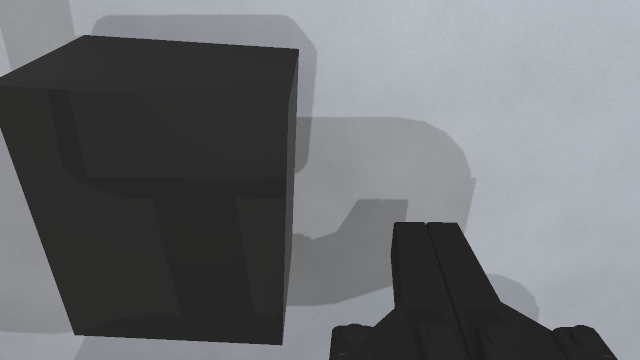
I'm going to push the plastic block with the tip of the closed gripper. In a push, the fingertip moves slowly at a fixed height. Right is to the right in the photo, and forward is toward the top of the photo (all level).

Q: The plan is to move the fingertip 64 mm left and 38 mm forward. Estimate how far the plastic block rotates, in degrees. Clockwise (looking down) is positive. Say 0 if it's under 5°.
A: -43
